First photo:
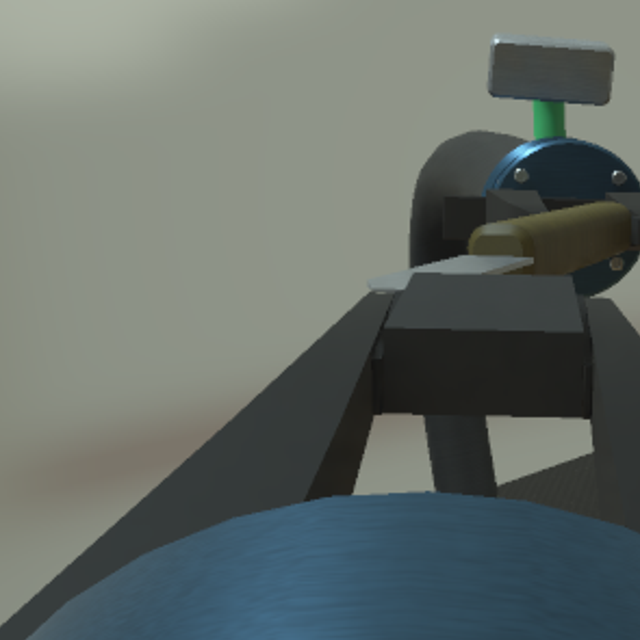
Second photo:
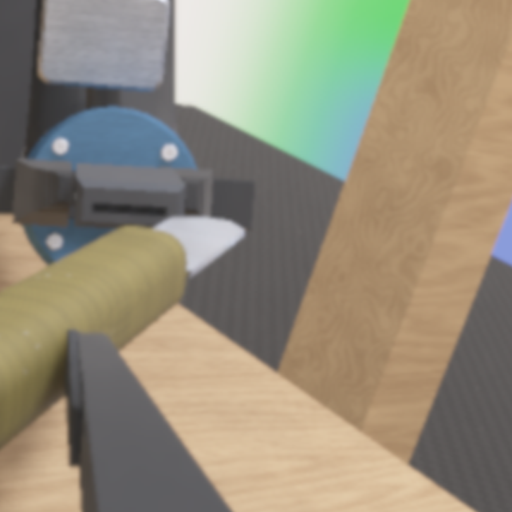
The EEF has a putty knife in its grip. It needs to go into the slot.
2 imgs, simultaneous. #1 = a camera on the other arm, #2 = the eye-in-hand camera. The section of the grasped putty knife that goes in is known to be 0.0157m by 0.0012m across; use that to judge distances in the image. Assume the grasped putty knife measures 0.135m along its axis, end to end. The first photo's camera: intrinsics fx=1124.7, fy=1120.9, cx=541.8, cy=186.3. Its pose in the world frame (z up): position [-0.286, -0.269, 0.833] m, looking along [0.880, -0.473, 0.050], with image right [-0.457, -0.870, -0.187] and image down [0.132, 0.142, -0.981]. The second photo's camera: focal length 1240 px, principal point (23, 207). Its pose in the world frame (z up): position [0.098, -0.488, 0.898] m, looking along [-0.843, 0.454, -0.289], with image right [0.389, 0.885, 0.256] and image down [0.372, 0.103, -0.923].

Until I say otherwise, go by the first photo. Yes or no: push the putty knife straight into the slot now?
No. Tilt the putty knife's tail end 20° to the left and 3° toward the top of the picture, pivoting on its tip. Twist it 3° anticlockwise, as seen from its tail end. Shift the putty knife 18 mm to the right and 1 mm toward the bottom of the picture. Then slide it straight in.

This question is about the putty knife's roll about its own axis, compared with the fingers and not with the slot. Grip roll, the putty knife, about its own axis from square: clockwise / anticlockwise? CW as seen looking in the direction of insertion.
Clockwise
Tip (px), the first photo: (387, 290)
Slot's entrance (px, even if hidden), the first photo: (492, 310)
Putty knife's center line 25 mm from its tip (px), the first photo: (448, 273)
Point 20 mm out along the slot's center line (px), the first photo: (496, 285)
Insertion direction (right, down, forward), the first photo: [0.01, 0.11, -0.99]
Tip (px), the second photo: (216, 220)
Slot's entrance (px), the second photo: (129, 209)
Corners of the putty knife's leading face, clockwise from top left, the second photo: (203, 217), (229, 221), (229, 224), (202, 219)
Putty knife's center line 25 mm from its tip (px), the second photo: (185, 241)
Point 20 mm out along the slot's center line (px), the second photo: (133, 222)
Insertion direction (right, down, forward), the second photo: [0.04, -0.13, 0.99]
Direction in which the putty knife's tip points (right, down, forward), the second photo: [0.38, -0.15, 0.91]
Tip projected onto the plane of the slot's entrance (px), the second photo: (210, 213)
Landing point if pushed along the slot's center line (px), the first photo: (377, 306)

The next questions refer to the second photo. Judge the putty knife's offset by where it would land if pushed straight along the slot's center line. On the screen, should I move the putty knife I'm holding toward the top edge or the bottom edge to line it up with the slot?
top
